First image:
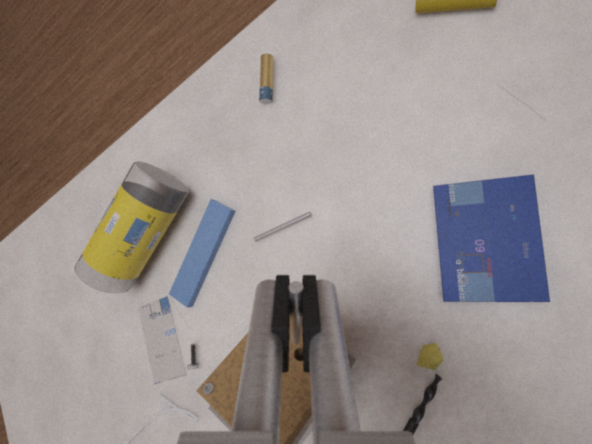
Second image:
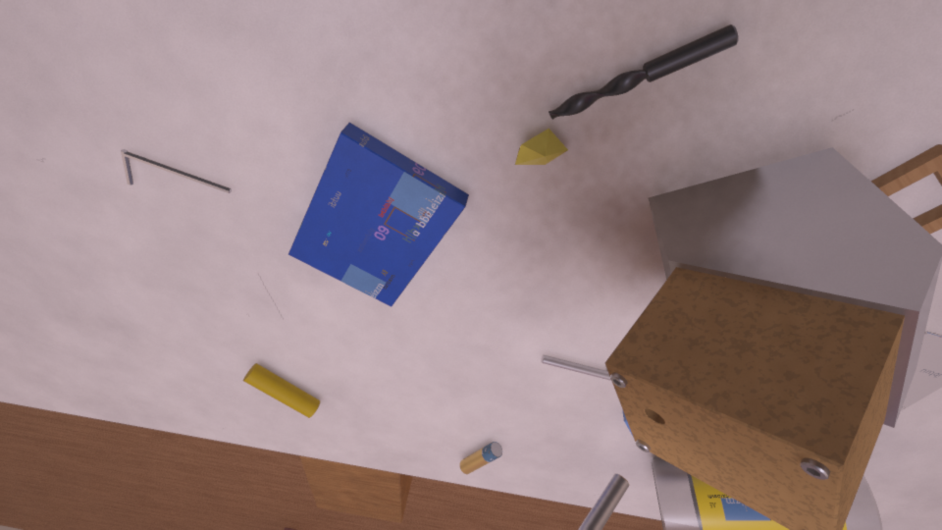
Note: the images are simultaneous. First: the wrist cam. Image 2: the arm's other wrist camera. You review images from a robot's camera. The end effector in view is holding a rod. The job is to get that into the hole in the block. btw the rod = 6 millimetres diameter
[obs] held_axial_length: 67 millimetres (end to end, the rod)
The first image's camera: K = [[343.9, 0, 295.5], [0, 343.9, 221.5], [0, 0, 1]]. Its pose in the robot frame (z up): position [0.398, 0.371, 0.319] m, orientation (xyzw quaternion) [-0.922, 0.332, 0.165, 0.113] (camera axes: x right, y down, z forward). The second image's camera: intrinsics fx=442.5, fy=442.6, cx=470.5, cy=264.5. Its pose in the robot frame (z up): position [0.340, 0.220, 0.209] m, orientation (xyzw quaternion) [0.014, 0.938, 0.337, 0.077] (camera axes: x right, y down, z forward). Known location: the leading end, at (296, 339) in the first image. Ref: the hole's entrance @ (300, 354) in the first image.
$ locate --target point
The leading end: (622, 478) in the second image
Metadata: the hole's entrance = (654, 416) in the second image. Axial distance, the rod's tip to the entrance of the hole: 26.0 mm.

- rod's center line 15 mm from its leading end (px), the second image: (599, 514)
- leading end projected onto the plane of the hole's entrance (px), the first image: (296, 353)
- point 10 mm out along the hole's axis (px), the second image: (640, 437)
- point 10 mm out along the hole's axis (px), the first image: (300, 349)
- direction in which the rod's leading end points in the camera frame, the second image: [0.66, -0.64, 0.38]
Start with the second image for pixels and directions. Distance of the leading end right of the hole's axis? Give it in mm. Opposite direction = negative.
2.1
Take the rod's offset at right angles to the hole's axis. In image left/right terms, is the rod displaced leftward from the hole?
No
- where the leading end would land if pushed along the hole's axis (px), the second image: (658, 422)
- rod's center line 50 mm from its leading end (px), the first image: (296, 303)
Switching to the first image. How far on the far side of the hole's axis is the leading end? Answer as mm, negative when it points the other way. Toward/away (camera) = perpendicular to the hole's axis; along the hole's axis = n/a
0.6
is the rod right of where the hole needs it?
no
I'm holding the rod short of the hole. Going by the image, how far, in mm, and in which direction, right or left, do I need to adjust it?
2.8 mm, right
